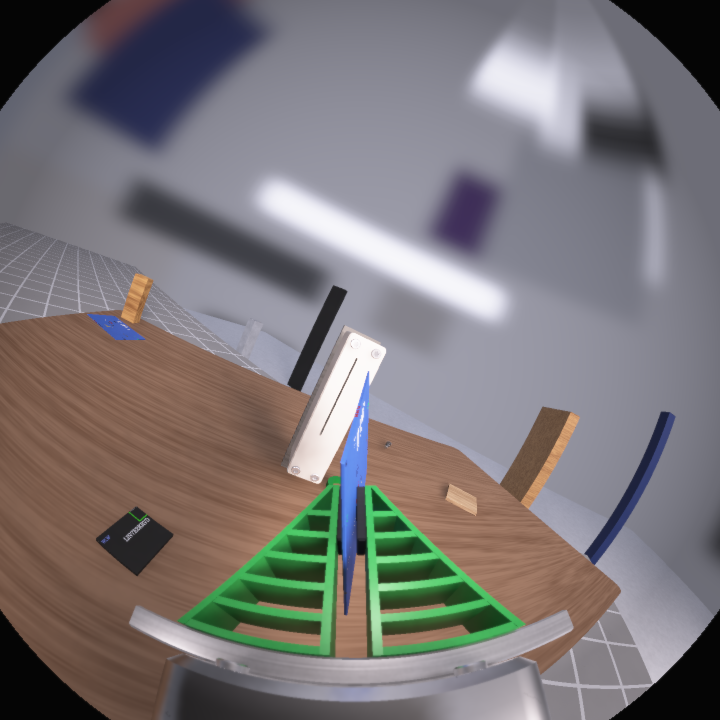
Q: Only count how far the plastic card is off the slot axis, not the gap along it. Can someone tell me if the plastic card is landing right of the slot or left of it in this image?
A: It's landing right of it.

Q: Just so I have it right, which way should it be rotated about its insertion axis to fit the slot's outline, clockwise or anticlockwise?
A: Clockwise

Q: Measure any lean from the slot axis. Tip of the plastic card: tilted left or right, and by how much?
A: Right by 11.6°

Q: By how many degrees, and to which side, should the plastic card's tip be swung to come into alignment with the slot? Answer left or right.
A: 11.6 degrees, left

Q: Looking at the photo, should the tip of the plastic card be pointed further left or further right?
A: It should be pointed further left.

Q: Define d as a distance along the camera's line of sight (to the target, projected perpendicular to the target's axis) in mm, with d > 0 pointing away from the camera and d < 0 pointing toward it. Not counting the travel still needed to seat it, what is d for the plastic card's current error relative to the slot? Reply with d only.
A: 7.1

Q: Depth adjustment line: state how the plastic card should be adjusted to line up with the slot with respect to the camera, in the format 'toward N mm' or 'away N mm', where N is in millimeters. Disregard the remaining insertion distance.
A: toward 7.1 mm

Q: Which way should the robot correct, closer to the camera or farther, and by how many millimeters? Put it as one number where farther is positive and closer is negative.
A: -7.1 mm
